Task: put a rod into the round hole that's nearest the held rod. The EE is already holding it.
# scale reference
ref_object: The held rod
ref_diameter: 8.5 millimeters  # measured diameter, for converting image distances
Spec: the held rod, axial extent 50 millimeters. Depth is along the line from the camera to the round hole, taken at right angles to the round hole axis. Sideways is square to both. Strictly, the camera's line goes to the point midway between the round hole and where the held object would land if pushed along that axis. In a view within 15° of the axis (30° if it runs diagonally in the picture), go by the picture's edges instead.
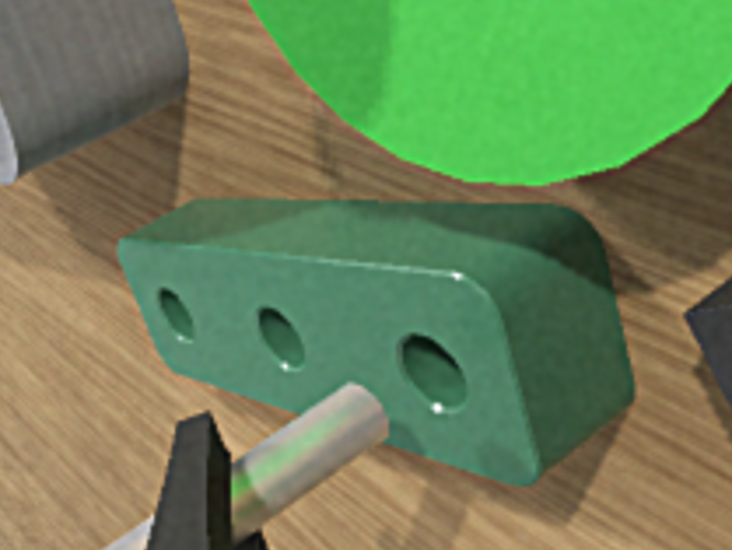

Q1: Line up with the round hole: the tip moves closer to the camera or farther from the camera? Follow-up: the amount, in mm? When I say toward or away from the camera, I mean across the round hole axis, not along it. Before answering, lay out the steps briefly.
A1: Tip at (365, 411), round hole at (430, 374)
Gap along the axis ≈ 11.4 mm
Pushed straight in, it lands at (426, 369)
Its miss has a component of 0.8 px farther from the camera
Scale that way ≈ 4.29 px/mm
Offset = 0.8 / 4.29 = 0.2 mm
=> closer, 0.2 mm
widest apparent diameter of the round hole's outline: 86 px
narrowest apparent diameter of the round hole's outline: 48 px
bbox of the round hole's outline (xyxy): [398, 337, 464, 410]
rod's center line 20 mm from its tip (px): (247, 493)
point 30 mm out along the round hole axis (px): (261, 493)
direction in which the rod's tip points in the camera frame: [0.81, -0.48, 0.35]
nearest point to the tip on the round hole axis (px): (369, 417)
